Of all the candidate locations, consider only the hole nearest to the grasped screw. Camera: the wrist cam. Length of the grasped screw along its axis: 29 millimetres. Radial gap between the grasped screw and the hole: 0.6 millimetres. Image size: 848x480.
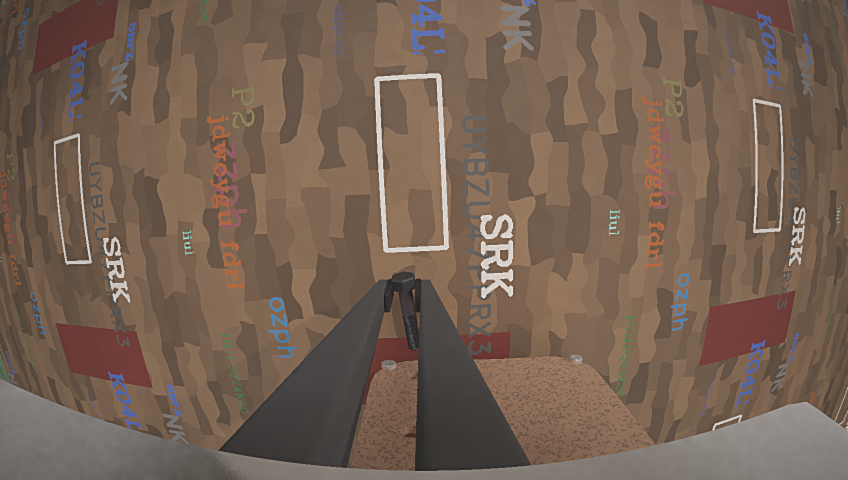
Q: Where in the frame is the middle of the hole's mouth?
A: [413, 374]
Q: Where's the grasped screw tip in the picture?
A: [414, 347]
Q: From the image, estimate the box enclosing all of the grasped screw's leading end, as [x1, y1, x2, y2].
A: [408, 343, 421, 350]
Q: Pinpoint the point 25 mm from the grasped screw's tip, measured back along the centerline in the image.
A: [404, 287]
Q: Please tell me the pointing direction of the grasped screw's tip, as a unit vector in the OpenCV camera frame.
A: [0.13, 0.94, 0.32]
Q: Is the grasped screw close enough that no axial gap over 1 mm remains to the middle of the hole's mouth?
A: no
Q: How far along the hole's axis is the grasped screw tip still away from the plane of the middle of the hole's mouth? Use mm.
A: 9.7 mm
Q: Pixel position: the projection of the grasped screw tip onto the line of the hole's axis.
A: [413, 351]
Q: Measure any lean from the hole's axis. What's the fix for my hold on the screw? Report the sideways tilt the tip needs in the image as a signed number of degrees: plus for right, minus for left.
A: -8°
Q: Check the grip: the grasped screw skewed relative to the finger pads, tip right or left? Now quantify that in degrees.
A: right, 8°
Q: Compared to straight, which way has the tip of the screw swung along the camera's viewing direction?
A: Away from the camera
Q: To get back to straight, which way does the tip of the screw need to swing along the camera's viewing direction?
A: Toward the camera
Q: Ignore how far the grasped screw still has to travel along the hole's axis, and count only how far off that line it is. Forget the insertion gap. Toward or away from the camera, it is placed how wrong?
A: Too far away from the camera
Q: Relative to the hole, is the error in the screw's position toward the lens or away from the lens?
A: Away from the lens
